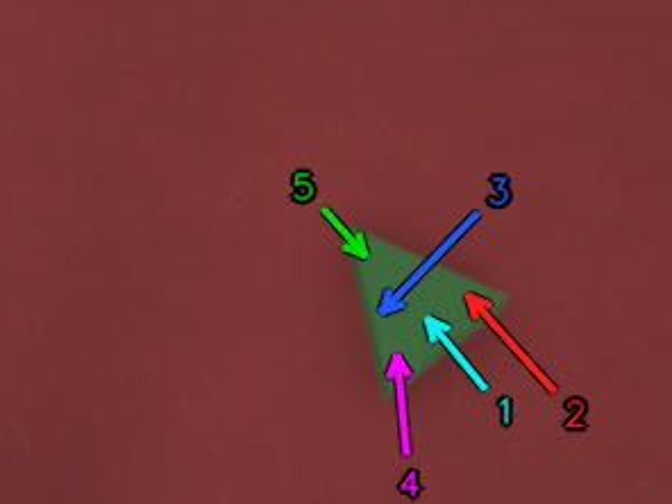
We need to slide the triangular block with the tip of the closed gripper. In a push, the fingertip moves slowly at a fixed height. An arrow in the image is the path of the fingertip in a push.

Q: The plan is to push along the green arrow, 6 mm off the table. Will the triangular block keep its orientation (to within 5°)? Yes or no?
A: Yes
